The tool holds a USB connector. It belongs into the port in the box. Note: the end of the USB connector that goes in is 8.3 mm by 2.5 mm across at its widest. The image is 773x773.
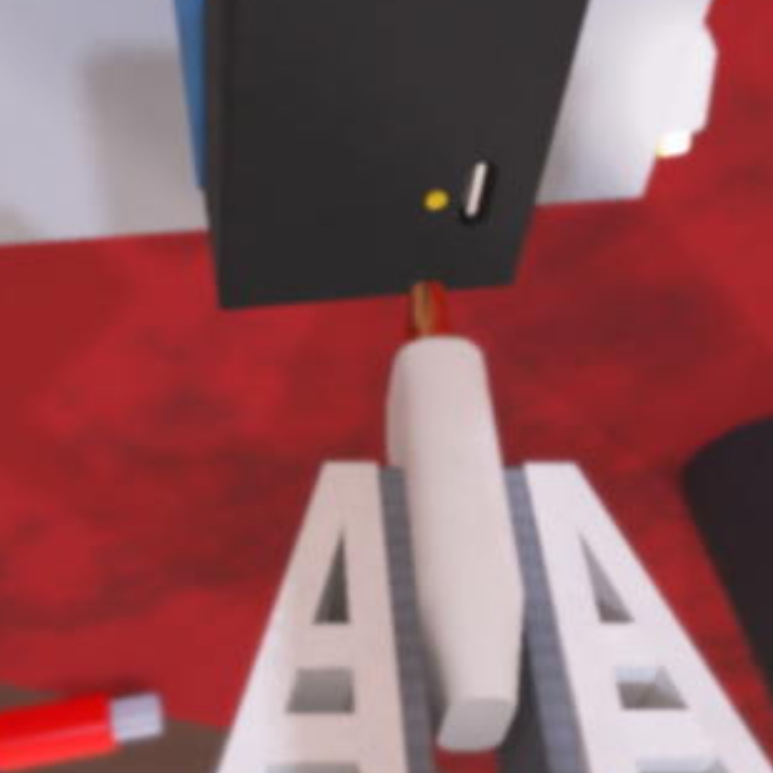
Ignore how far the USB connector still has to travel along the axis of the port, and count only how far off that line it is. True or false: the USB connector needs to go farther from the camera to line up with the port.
True

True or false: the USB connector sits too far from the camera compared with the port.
False

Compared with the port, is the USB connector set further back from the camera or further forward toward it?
Further forward

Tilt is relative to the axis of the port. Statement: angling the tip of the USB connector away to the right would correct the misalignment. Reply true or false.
false

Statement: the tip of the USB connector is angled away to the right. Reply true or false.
true

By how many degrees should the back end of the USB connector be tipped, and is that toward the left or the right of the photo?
7°, toward the right.

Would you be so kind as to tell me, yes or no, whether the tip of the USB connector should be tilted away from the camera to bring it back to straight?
No

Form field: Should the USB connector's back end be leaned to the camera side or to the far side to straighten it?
The back end should be leaned 2° to the far side.

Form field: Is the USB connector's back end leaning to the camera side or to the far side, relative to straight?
The back end leans 2° to the camera side.

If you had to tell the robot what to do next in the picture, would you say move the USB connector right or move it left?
I'd say move it right.
